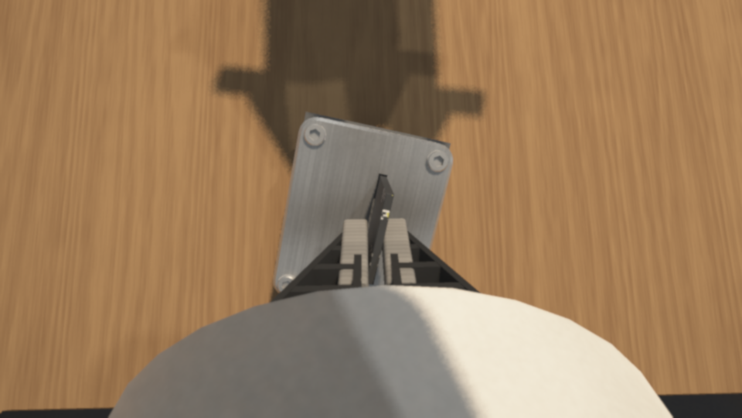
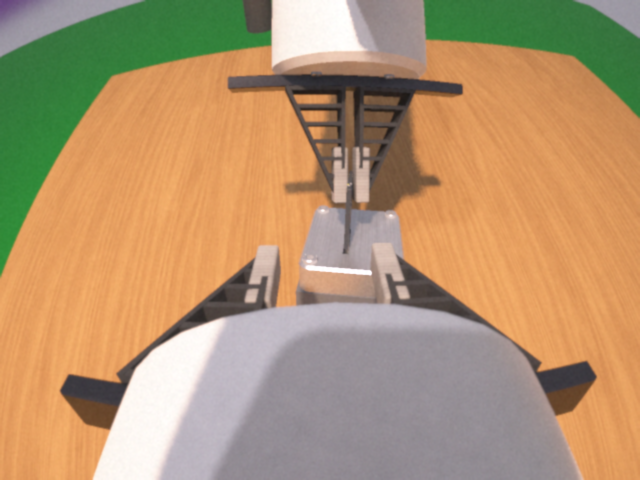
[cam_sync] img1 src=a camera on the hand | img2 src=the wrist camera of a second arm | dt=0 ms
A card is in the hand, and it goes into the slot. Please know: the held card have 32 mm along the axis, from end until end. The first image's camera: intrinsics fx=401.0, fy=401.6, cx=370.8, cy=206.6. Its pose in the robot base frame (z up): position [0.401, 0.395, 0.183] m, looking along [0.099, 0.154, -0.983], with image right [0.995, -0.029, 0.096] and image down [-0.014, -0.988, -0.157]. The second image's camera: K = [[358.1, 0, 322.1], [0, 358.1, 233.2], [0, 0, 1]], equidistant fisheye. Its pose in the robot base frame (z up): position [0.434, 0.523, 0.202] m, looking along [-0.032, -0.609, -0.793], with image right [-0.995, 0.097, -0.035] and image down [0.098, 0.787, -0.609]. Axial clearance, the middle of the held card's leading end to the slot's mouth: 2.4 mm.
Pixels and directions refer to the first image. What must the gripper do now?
It's lined up and straight, so slide it straight in.
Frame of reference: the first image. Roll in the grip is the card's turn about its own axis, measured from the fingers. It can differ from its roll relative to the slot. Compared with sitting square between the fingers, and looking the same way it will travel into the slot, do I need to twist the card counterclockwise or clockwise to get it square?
counterclockwise
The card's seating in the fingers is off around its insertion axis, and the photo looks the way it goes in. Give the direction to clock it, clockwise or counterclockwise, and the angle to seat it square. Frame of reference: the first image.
counterclockwise, 13°
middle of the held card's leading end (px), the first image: (375, 212)
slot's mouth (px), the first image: (375, 210)
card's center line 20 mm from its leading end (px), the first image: (377, 227)
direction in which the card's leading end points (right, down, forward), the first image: [-0.02, -0.21, 0.98]
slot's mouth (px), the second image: (347, 240)
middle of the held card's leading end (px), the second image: (347, 236)
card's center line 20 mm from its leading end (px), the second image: (349, 201)
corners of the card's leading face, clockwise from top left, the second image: (346, 225), (350, 225), (347, 249), (343, 249)
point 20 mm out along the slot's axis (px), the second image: (348, 206)
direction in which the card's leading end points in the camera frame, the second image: [-0.01, 0.86, 0.52]
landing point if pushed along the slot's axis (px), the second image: (347, 240)
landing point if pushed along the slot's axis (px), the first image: (375, 210)
